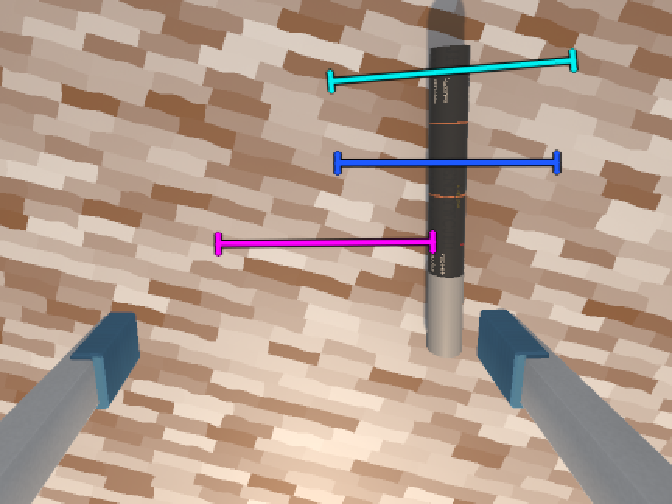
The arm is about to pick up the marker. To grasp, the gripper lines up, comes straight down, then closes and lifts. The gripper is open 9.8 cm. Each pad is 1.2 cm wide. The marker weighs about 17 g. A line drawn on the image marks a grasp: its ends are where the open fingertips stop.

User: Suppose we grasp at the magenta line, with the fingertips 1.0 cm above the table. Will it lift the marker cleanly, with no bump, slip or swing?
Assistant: No.
